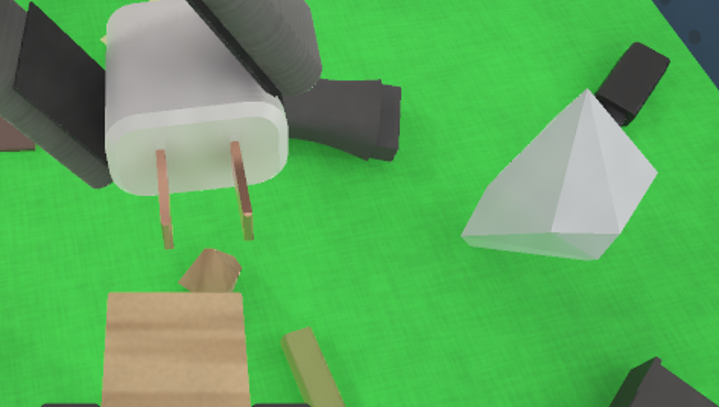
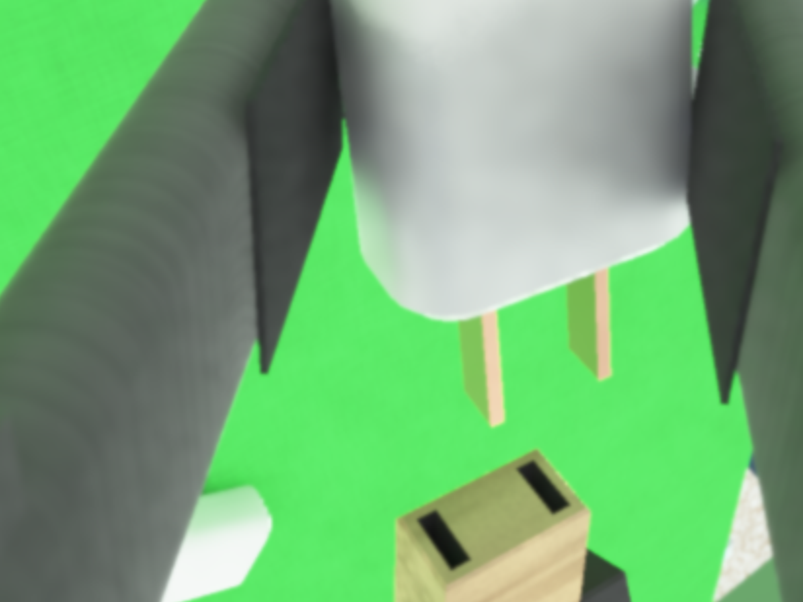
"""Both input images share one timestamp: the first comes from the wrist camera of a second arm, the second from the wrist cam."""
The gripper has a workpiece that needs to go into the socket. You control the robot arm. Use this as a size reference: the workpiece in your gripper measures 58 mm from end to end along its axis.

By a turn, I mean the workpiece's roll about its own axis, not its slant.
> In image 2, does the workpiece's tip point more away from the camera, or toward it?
Away
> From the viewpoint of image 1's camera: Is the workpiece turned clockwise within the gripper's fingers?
Yes
